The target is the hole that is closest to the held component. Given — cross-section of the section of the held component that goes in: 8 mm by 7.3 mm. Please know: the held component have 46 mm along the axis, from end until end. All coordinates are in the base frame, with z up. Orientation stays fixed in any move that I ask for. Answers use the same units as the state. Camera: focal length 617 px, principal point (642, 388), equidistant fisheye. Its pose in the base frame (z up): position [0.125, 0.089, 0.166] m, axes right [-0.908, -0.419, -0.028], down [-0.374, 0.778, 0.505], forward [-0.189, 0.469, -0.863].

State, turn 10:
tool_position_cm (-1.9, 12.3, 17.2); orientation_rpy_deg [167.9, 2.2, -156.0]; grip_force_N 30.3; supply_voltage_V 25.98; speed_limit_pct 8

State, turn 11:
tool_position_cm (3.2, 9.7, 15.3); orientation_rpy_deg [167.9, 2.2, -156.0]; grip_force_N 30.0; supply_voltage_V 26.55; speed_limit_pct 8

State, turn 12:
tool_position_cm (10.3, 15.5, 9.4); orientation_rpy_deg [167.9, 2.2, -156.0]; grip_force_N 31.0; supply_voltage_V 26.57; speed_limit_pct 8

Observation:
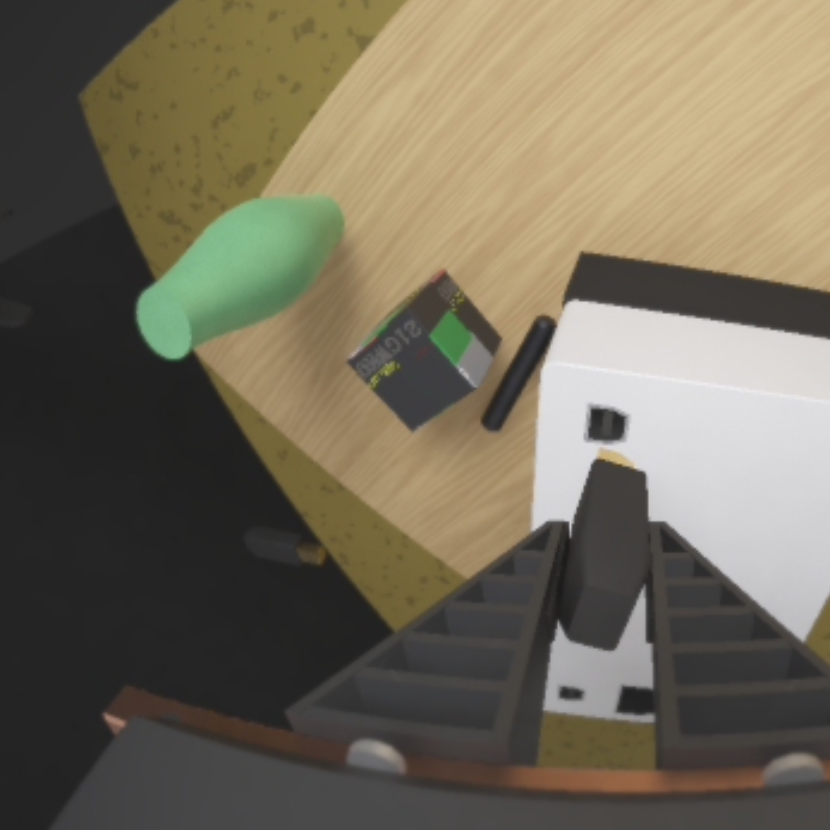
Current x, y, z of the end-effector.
(10.3, 15.5, 9.4)
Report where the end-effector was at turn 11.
(3.2, 9.7, 15.3)
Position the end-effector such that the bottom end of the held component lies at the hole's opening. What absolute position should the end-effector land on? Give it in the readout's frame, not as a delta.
(10.4, 15.9, 7.3)
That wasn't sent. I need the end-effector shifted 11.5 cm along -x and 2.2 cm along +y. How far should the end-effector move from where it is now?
(-11.5, 2.2, 0.0)
